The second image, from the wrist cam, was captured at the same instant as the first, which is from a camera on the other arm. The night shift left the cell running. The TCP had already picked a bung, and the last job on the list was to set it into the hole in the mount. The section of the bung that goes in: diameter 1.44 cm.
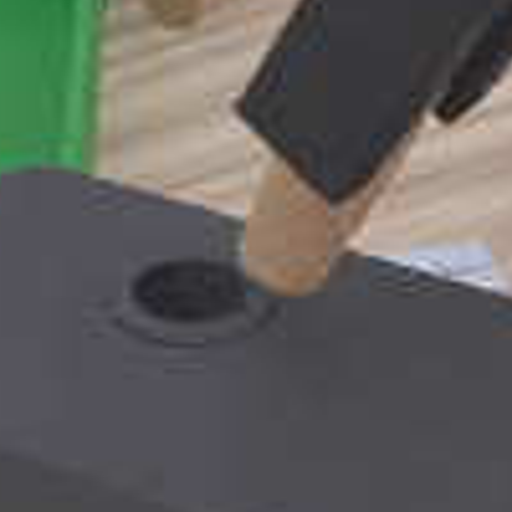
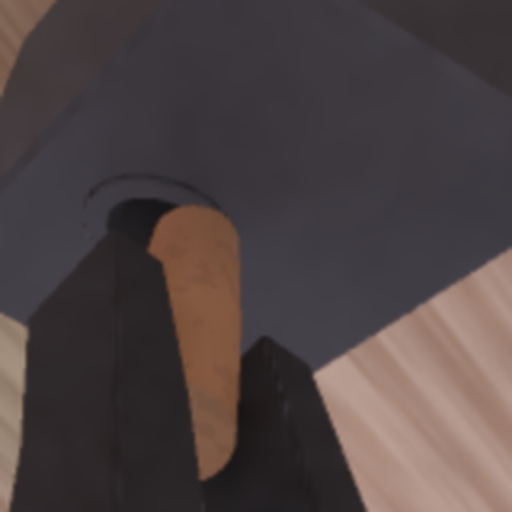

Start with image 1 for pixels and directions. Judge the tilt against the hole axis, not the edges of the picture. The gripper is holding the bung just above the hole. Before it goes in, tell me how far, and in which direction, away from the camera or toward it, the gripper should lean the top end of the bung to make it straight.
6 degrees, away from the camera
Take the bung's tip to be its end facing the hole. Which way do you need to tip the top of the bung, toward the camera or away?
away
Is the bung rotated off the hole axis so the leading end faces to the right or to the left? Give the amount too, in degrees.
left, 20°
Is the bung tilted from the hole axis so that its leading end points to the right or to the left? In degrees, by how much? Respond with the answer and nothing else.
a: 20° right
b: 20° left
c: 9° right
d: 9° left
b
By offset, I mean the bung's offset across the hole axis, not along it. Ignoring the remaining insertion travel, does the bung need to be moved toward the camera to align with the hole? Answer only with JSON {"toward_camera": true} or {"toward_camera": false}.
{"toward_camera": false}
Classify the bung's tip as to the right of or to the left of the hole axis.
right
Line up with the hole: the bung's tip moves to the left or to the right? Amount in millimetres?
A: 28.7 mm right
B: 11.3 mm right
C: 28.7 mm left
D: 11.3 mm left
D
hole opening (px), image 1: (189, 290)
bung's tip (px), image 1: (279, 262)
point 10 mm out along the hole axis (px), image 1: (190, 224)
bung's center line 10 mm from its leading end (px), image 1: (311, 202)
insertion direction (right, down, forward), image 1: [0.04, 0.85, 0.53]
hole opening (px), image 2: (156, 232)
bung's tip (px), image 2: (195, 242)
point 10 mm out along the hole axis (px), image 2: (140, 286)
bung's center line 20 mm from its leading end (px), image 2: (183, 326)
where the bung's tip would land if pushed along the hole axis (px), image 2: (209, 193)
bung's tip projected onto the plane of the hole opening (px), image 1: (277, 321)
